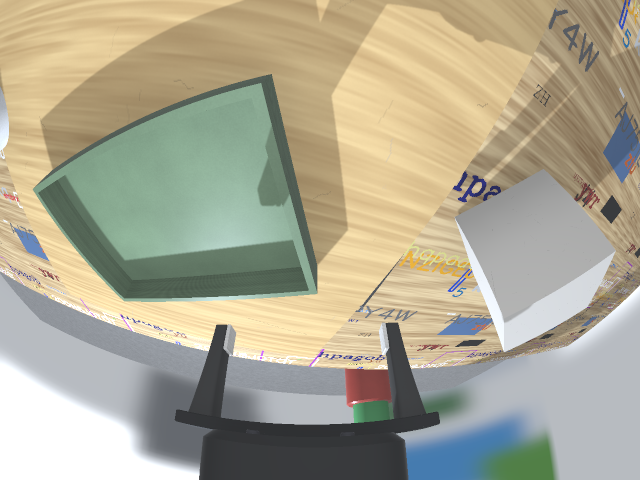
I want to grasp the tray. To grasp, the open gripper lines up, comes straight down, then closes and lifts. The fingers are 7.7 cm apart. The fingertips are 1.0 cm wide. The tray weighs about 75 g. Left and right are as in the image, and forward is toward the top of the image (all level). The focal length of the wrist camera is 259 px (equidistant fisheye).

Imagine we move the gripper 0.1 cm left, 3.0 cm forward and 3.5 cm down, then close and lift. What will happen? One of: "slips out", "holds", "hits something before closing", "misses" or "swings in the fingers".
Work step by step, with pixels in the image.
Open fingertips: (230, 242) and (378, 238)
Their height above the table: 0.6 cm
Way in: clear.
The fingers overlap it by 1.4 cm from their tips.
Width at the pads: 0.4 cm
Once gripped, the pads press on it head-on.
Weight: about 75 g
Center of mass: (163, 221), 7.7 cm horizontally from the middle of where it's gripped
The pads can hold that.
Answer: holds

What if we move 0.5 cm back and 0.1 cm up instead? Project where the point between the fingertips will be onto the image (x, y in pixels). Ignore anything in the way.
(305, 335)
